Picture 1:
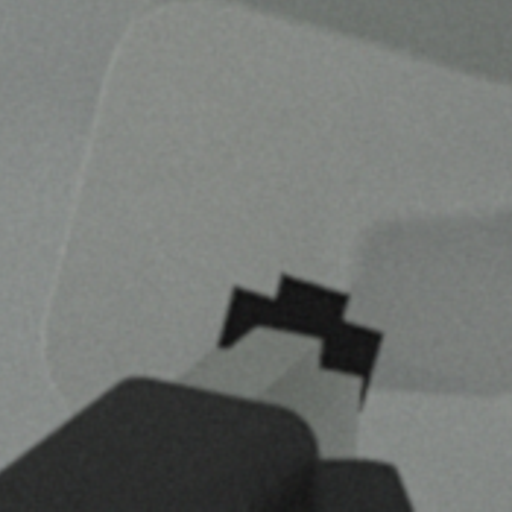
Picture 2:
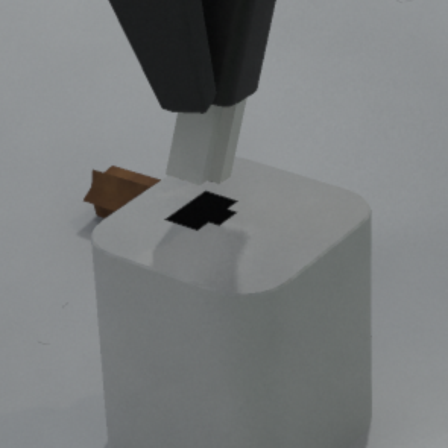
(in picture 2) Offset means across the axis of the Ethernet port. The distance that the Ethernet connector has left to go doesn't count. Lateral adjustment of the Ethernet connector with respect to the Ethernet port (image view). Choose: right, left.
Right
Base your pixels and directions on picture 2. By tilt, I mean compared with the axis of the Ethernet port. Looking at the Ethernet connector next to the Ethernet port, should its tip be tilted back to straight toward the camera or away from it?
Its tip should be tilted back away from the camera.
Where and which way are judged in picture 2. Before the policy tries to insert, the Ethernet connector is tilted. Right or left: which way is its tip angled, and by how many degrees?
Left, 13.7 degrees
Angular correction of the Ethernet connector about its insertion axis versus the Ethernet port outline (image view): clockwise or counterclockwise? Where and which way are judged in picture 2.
clockwise
